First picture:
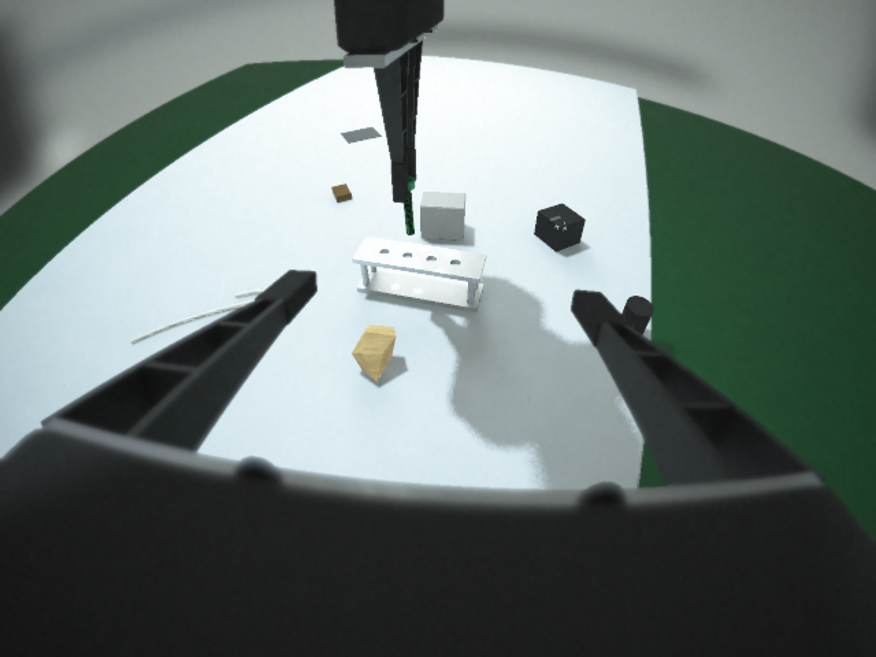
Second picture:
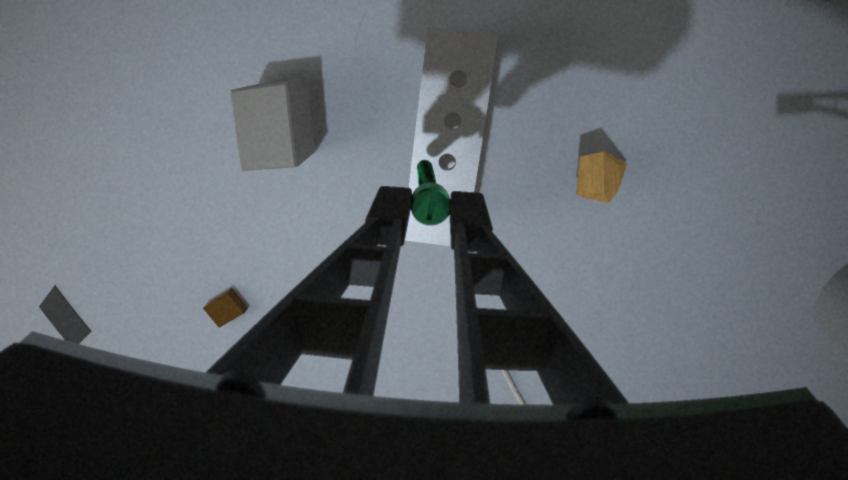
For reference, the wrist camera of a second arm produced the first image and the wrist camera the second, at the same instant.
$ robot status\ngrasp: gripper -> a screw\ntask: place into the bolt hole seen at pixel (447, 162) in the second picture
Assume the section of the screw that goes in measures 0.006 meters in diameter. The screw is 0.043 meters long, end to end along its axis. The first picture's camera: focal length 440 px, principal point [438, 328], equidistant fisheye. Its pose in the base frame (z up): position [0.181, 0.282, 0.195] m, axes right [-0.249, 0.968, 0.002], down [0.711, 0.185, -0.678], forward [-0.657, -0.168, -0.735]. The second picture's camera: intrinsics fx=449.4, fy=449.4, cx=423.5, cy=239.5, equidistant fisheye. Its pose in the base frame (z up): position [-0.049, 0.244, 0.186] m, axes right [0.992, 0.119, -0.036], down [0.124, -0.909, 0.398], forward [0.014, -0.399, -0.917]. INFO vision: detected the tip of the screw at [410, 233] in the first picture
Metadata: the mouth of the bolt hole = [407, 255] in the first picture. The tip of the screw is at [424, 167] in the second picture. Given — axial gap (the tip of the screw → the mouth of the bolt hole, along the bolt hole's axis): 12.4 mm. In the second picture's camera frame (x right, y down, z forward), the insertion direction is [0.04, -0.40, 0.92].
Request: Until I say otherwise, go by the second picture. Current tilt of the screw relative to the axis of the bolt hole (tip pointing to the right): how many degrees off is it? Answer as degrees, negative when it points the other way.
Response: -4.5
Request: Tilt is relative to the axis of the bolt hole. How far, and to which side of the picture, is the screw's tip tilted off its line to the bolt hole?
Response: 4.5° to the left
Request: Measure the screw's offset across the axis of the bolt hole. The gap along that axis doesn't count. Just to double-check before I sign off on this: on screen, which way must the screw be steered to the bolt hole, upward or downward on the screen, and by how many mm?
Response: Downward, 1.0 mm
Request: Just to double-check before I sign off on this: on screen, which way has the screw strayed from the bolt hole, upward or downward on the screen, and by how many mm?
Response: Upward, 1.0 mm
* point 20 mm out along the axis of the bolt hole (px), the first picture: [406, 230]
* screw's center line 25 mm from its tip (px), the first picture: [407, 202]
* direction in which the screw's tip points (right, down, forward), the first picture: [0.03, 0.62, 0.78]
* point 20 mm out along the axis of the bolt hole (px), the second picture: [448, 175]
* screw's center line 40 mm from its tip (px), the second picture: [430, 204]
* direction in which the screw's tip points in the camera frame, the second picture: [-0.04, -0.42, 0.91]
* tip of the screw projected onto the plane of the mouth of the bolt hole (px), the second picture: [425, 159]
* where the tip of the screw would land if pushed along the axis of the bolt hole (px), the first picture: [411, 247]
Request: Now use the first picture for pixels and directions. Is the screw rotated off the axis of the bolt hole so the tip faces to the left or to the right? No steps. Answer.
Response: right
